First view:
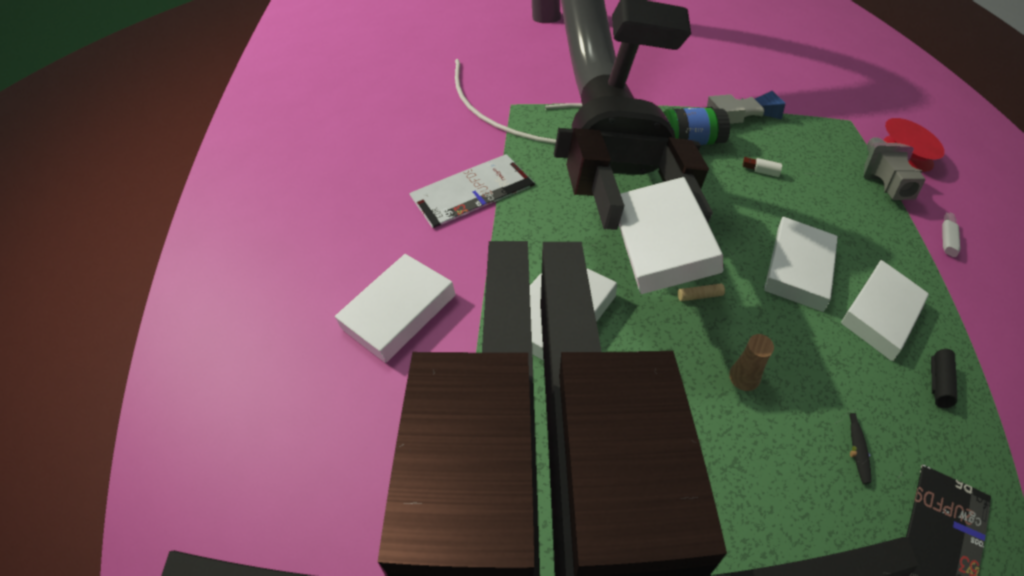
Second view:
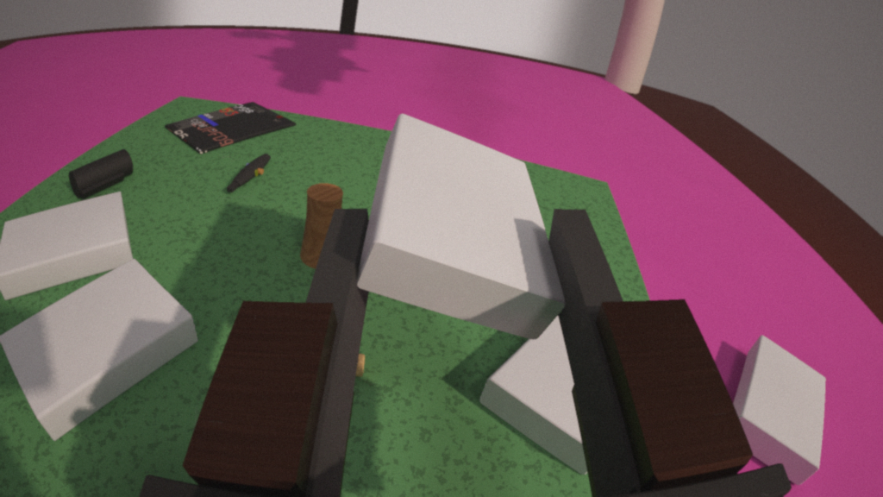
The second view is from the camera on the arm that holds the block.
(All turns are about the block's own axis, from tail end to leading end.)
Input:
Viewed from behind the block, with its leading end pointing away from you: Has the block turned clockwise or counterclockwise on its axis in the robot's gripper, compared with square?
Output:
Clockwise
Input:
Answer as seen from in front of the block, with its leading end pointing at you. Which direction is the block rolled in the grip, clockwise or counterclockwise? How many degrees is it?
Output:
Counterclockwise, 23°
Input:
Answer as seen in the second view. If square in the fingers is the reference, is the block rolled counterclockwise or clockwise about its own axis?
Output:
Clockwise
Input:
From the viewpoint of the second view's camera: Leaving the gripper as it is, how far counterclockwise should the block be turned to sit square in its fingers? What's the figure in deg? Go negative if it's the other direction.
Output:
23
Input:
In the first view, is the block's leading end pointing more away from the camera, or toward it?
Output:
Toward
